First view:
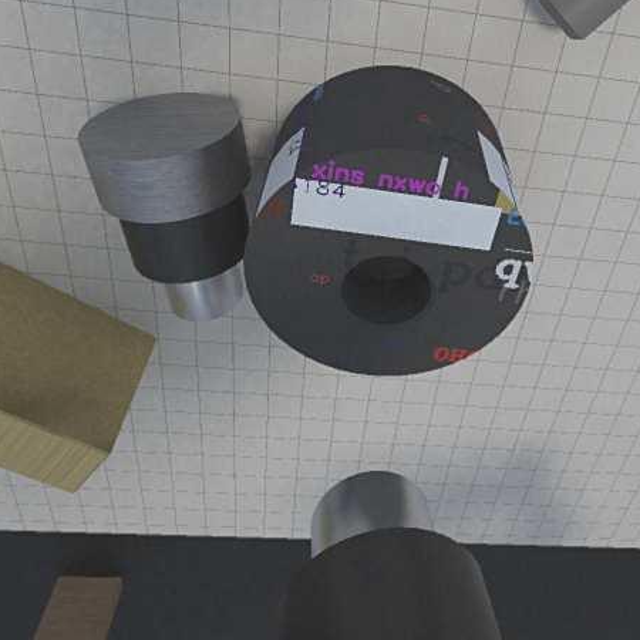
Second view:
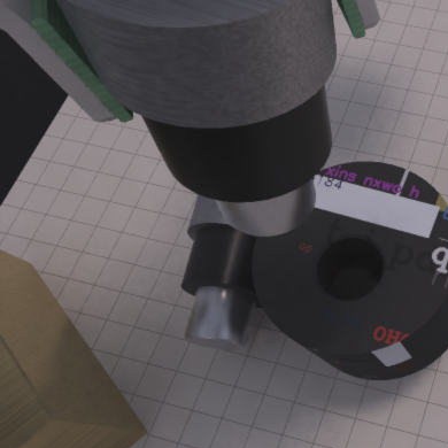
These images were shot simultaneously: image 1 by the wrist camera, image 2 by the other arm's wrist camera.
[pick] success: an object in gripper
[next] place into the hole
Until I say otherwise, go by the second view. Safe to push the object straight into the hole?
No. Tilt the object's back end 9° to the left and 12° toward the bottom of the picture, pivoting on its tip. Shift the object 3 mm to the right and 5 mm toward the top of the picture. Then push it straight in.
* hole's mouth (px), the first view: (386, 294)
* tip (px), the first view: (370, 515)
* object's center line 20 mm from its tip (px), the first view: (385, 622)
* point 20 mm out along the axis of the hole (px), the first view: (386, 357)
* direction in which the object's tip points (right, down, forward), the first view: [-0.20, -0.35, 0.92]
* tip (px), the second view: (269, 201)
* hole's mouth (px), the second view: (349, 267)
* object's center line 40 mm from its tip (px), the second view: (218, 38)
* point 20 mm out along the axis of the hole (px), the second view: (329, 240)
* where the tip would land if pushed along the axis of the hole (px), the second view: (336, 281)
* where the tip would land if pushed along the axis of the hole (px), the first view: (374, 310)
